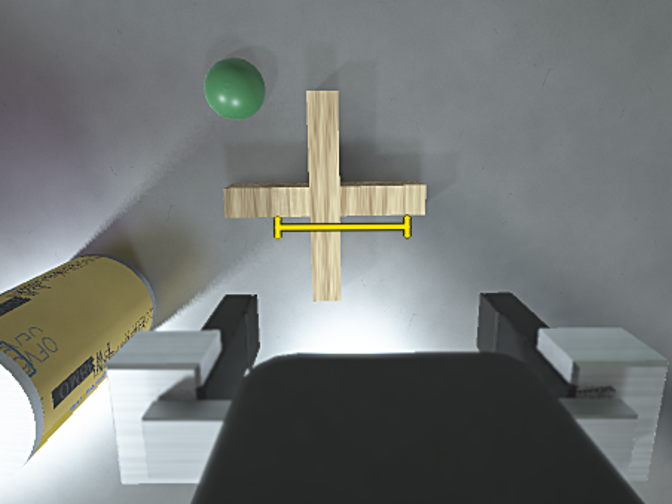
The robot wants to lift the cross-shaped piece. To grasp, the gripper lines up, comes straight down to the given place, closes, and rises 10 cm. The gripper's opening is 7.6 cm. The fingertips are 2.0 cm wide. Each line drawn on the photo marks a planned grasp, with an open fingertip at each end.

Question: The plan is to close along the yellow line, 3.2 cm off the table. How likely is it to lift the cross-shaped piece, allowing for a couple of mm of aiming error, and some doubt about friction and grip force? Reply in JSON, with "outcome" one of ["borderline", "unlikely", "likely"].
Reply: {"outcome": "unlikely"}
